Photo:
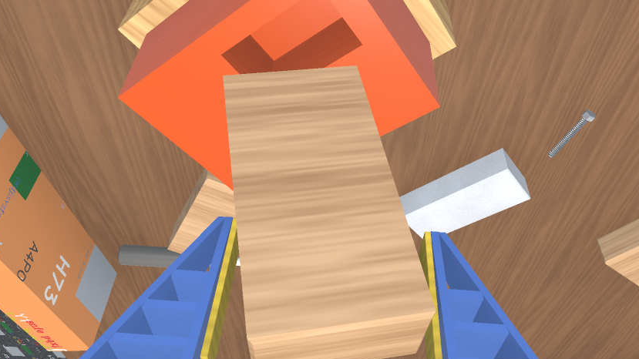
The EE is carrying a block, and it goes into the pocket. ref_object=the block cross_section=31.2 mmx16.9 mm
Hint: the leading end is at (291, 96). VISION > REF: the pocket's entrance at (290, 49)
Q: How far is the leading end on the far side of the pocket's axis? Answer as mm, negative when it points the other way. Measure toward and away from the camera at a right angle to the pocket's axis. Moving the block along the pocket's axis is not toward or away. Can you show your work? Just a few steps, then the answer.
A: Leading end at (291, 96), pocket at (290, 49)
Gap along the axis ≈ 20.9 mm
Pushed straight in, it lands at (296, 48)
Its miss has a component of 2.4 px closer to the camera
Scale that way ≈ 3.24 px/mm
Offset = 2.4 / 3.24 = 0.7 mm
So: -0.7

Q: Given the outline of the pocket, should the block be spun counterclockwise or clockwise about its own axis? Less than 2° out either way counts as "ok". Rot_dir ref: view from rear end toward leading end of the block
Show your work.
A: Across its leading end, its midline runs from (230, 101) to (350, 91)
Matched to the pocket, that would run from (246, 127) to (339, 62)
So it's rolled about 38° clockwise
So: counterclockwise

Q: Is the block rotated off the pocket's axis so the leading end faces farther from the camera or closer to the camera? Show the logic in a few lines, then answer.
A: If it were straight, the block would be seen about 38° from end-on
It's seen about 41° from end-on
Its rear end leans 41 - 38 = 3° farther from the camera, so its leading end points closer to the camera
So: closer

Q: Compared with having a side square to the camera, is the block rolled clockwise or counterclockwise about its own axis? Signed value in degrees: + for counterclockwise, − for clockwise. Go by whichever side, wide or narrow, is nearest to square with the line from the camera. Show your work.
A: Across its leading end, its midline runs from (230, 101) to (350, 91)
Square to the camera, that would run from (231, 107) to (350, 85)
So it's rolled about 8° clockwise
So: -8
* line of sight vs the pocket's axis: 33°
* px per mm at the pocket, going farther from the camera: 3.2
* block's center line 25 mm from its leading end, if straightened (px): (282, 168)
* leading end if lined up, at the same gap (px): (284, 97)
